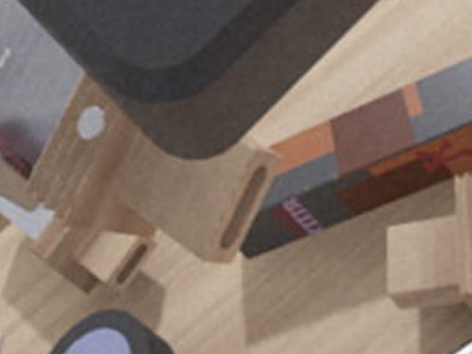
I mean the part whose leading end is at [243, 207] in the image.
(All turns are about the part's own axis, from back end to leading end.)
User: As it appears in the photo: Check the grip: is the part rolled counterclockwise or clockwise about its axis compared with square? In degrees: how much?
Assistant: 20° counterclockwise

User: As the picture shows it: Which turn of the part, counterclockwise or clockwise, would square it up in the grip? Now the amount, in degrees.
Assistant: 20° clockwise

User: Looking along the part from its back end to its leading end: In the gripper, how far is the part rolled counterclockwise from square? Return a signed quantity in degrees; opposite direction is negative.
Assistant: -20

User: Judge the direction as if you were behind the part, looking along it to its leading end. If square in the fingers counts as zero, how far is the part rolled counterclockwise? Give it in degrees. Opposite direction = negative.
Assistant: -20
